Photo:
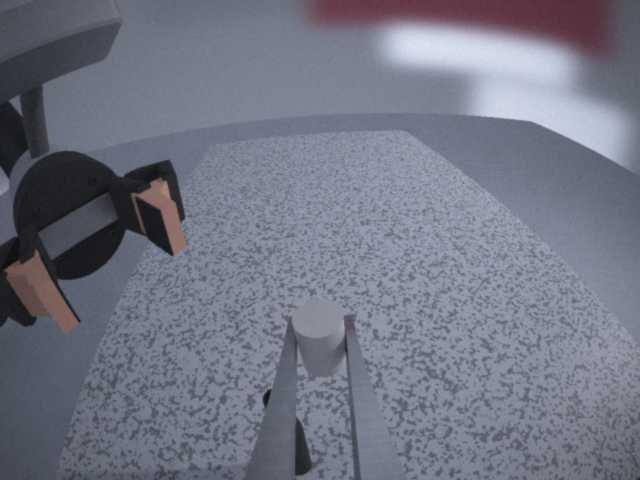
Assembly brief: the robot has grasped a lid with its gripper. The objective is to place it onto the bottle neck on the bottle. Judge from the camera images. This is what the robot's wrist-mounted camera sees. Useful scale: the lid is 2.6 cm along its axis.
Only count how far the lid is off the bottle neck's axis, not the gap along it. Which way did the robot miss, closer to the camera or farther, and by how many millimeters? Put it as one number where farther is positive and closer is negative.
+1.2 mm
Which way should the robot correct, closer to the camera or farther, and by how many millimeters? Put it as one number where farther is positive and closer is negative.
-1.2 mm
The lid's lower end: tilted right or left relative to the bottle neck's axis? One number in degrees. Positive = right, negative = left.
3.8
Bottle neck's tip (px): x=275, y=398
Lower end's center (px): x=324, y=359
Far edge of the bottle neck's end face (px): x=274, y=387
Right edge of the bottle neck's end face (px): x=288, y=396
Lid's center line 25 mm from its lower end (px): x=317, y=319
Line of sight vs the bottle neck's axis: 28.9°
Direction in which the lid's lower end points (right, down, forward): [0.11, 0.82, 0.56]
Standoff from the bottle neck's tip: 24.8 mm
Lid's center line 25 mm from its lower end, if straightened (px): x=322, y=318
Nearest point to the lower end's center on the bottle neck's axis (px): x=266, y=370
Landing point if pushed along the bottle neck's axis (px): x=326, y=388
